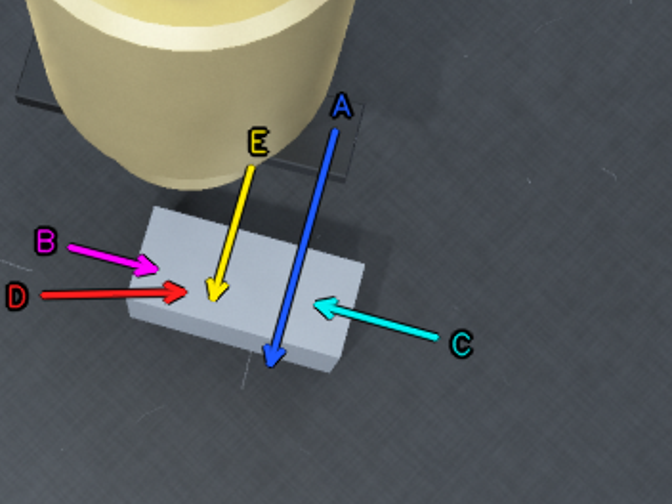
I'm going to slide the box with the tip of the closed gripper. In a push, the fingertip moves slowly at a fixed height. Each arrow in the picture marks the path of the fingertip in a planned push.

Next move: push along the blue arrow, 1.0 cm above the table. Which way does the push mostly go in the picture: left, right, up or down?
down

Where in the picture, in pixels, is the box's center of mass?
(243, 291)

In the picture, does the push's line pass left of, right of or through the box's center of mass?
Right of it

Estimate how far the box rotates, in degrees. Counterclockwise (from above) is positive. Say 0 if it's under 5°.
-43
